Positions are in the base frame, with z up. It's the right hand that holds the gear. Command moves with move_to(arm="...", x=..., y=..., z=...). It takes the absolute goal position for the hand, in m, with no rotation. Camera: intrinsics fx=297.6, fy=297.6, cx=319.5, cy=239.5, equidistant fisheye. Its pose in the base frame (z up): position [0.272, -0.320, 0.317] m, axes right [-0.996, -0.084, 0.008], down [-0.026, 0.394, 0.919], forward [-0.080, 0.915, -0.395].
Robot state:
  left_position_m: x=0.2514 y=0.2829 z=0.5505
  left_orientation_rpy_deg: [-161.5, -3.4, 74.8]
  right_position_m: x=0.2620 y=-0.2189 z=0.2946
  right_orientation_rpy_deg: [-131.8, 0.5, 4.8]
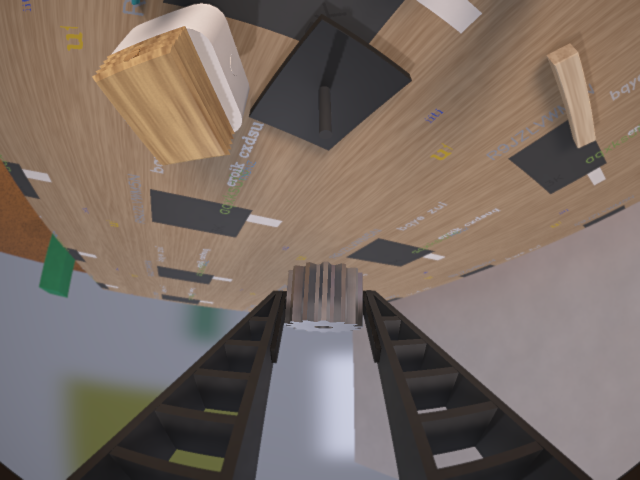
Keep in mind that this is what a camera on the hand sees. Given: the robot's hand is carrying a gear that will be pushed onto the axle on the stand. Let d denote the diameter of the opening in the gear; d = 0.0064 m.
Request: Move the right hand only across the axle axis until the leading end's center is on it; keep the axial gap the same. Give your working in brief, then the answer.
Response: Now at x=0.2620 y=-0.2189 z=0.2946
Move by x=-0.0012 y=-0.0001 z=0.0000
x: 0.2620 - 0.0012 = 0.2608
y: -0.2189 - 0.0001 = -0.2190
z: 0.2946 + 0.0000 = 0.2946
=> move_to(arm="right", x=0.2608, y=-0.2190, z=0.2946)
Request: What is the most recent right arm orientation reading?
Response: [-131.8, 0.5, 4.8]
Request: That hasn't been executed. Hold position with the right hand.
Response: move_to(arm="right", x=0.2620, y=-0.2189, z=0.2946)
